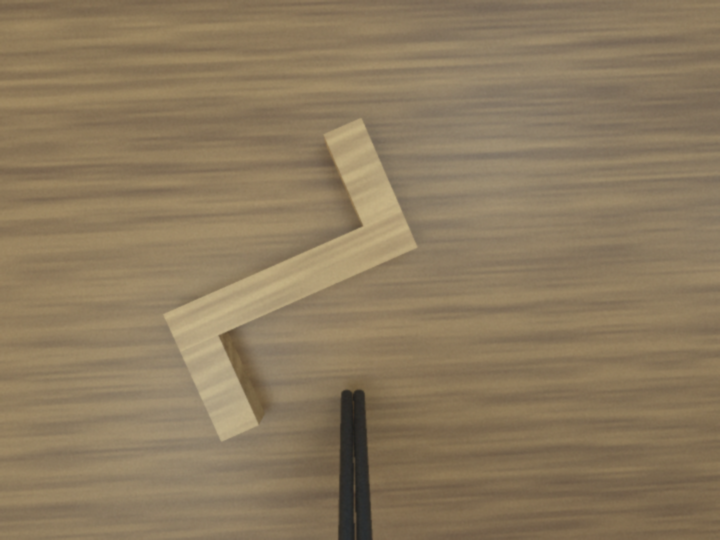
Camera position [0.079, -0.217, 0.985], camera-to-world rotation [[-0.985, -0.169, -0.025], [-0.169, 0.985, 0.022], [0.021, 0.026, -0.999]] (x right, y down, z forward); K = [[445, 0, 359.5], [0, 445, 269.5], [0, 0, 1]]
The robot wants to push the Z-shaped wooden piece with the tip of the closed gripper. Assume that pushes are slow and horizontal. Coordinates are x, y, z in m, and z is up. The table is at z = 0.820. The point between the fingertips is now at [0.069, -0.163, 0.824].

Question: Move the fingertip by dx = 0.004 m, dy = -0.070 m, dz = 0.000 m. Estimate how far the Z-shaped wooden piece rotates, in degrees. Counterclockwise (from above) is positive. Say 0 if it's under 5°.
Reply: 20

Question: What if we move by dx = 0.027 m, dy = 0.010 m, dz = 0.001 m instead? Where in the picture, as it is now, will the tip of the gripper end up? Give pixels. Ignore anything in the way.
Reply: [273, 424]
